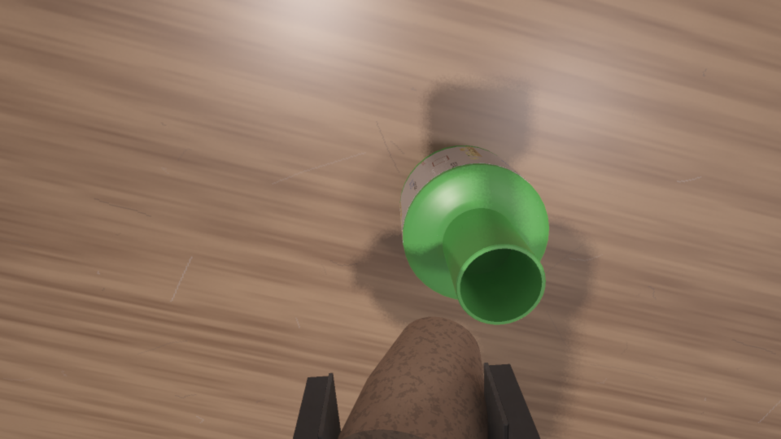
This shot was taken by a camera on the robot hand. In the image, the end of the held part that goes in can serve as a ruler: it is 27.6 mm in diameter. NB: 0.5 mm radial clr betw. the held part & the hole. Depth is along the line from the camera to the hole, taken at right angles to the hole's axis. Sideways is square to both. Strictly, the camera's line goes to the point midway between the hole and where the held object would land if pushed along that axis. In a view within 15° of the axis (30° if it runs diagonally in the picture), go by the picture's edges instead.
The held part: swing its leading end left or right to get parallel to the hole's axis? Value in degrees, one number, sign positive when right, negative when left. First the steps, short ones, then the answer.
Leading end at (438, 351)
20 mm back along its center line: (423, 411)
If it were straight, that would be at (448, 407)
The difference has a component of 25.7 px left
At about 4.64 px/mm, that's 25.7 / 4.64 = 5.5 mm
Its tail end leans asin(5.5 / 20) = 16° that way, so its leading end points right
So: -16

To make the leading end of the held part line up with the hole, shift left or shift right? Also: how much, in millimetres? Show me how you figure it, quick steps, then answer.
Leading end at (438, 351), hole at (500, 286)
Gap along the axis ≈ 45.5 mm
Pushed straight in, it lands at (424, 272)
Its miss has a component of 67.8 px left
Scale that way ≈ 2.9 px/mm
Offset = 67.8 / 2.9 = 23.4 mm
So: Right, 23.4 mm

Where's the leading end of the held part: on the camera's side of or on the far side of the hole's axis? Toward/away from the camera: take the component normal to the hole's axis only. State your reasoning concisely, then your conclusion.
Leading end at (438, 351), hole at (500, 286)
Gap along the axis ≈ 45.5 mm
Pushed straight in, it lands at (424, 272)
Its miss has a component of 36.5 px towards the camera
Scale that way ≈ 2.58 px/mm
Offset = 36.5 / 2.58 = 14.1 mm
So: Camera's side
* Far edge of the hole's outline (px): (511, 319)
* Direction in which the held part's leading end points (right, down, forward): [0.26, -0.39, 0.88]
